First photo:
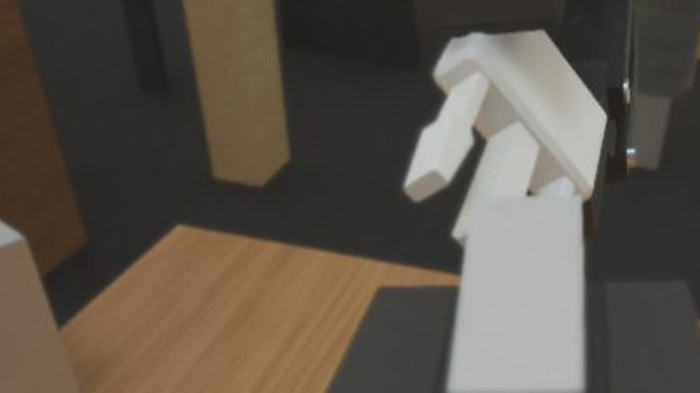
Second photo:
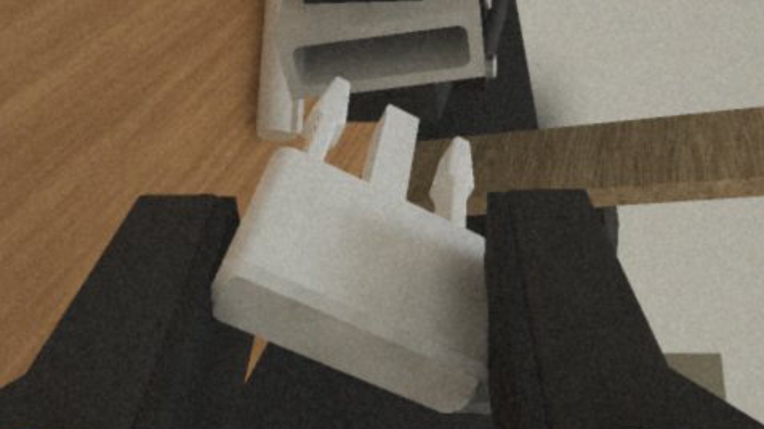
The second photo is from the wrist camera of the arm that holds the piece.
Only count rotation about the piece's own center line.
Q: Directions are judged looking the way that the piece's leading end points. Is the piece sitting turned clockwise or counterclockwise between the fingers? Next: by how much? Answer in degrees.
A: 28.1 degrees clockwise

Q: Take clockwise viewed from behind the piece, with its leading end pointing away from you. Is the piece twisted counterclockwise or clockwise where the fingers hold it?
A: clockwise

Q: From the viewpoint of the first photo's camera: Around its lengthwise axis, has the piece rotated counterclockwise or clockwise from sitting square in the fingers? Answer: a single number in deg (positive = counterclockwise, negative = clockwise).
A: +28.1

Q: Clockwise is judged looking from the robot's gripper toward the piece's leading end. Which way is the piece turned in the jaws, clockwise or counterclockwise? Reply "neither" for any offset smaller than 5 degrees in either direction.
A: clockwise
